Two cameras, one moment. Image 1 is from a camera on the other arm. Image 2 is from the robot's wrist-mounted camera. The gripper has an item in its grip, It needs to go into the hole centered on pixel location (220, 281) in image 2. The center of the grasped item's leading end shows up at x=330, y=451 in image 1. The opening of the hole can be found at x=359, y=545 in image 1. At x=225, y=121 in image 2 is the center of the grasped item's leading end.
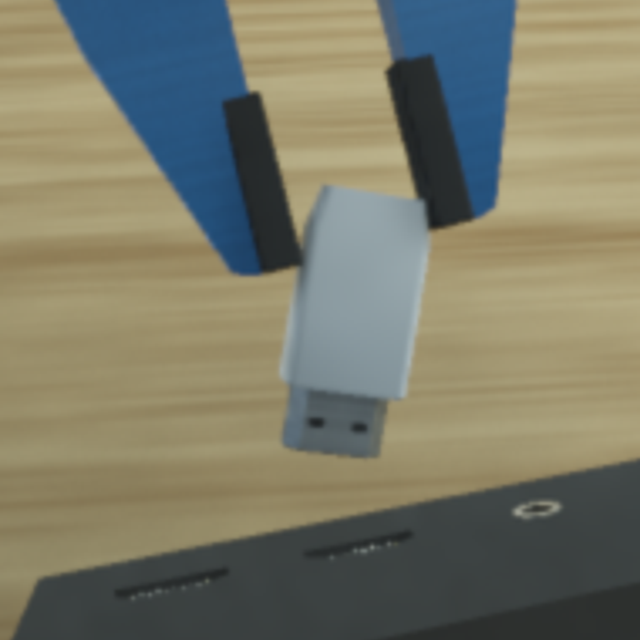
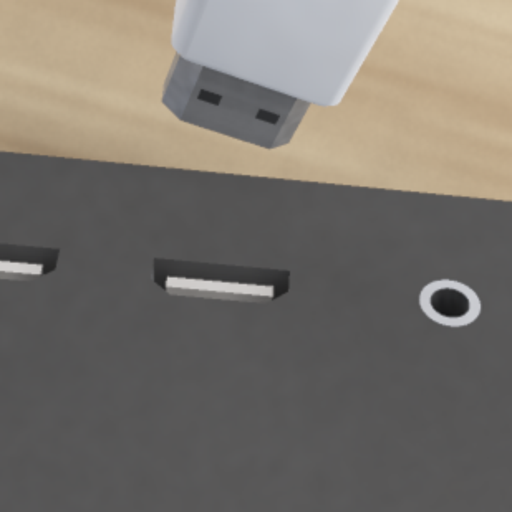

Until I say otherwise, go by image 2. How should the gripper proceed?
Swing the item's back end 17 deg left and 4 deg farther from the camera, pivoting on its tip. Move the item 12.9 mm closer to the camera. Then slide it straight in.
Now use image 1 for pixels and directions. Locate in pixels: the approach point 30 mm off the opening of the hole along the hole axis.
x=326, y=319
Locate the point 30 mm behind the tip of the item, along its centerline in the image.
x=365, y=242
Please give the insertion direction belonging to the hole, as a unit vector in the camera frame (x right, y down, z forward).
[0.15, 0.99, 0.00]
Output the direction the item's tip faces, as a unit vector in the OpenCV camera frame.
[-0.16, 0.99, -0.01]
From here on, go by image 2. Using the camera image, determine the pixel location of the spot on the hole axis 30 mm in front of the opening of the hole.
x=233, y=32
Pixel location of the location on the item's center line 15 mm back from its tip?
x=280, y=7
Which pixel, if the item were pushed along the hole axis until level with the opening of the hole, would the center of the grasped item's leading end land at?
x=221, y=196
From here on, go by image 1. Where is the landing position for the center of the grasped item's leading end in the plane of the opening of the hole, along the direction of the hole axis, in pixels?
x=341, y=524
